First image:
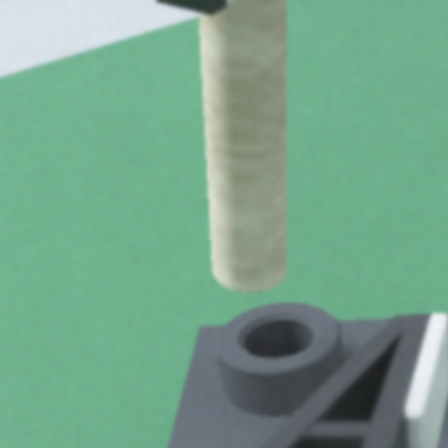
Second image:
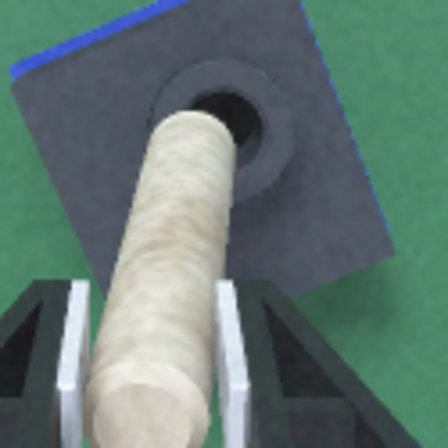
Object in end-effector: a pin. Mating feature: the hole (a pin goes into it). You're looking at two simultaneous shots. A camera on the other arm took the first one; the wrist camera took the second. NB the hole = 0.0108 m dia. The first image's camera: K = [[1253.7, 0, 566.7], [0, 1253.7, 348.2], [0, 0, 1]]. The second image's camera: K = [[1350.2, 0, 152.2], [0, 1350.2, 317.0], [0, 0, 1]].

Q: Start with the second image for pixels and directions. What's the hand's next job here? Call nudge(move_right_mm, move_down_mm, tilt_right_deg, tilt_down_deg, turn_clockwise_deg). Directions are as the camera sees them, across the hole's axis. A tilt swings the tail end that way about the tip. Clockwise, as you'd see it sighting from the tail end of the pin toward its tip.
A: nudge(4.4, 0.3, 5, -10, 0)
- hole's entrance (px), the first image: (278, 334)
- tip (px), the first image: (250, 275)
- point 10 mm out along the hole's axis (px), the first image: (270, 280)
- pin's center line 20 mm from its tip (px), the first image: (247, 163)
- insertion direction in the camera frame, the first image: [-0.01, 0.81, 0.58]
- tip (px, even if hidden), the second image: (192, 149)
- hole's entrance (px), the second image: (222, 134)
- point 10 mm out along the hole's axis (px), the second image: (226, 146)
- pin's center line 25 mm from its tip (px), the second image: (177, 230)
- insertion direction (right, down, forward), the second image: [0.00, -0.29, 0.96]
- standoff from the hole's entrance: 13.5 mm
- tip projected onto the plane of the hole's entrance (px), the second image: (189, 131)
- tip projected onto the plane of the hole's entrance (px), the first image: (262, 350)
